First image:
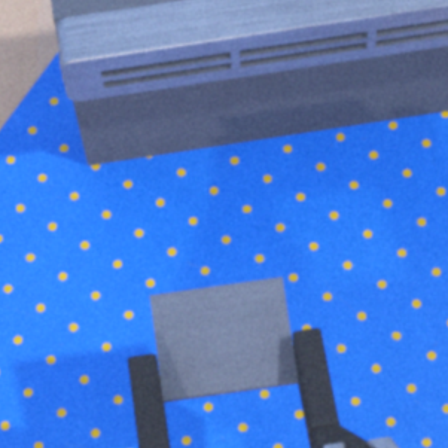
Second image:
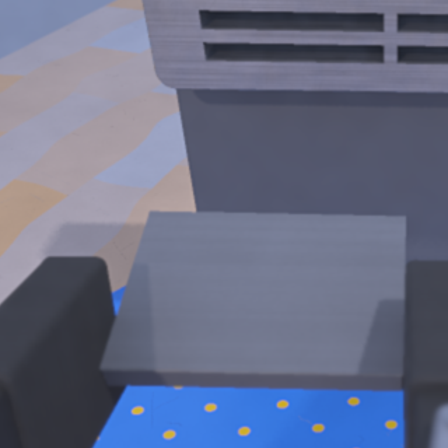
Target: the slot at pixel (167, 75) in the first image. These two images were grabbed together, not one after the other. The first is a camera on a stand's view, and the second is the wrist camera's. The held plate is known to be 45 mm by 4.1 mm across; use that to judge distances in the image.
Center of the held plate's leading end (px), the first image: (216, 287)
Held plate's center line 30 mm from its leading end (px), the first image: (228, 374)
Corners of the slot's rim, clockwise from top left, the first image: (103, 81), (231, 62), (231, 68), (104, 88)
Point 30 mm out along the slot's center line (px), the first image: (179, 151)
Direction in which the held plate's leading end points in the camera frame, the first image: [-0.14, -0.96, 0.25]
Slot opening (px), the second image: (294, 53)
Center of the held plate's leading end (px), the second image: (279, 221)
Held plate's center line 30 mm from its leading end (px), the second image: (258, 350)
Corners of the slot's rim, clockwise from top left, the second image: (203, 42), (384, 45), (384, 63), (205, 60)
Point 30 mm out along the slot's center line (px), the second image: (281, 101)
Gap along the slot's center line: 82 mm
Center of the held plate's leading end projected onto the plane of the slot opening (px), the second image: (314, 53)
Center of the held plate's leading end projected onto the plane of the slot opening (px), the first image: (181, 73)
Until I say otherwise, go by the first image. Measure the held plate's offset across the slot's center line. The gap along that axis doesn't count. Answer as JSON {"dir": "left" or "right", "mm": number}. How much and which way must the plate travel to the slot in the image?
{"dir": "left", "mm": 5}
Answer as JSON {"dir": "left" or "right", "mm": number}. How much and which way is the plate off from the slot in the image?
{"dir": "right", "mm": 5}
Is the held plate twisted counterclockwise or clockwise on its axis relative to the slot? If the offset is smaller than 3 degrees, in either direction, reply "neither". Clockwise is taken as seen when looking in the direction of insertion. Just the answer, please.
neither
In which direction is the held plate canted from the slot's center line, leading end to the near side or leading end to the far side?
Near side
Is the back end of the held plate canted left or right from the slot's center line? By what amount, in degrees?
Left, 1 degree
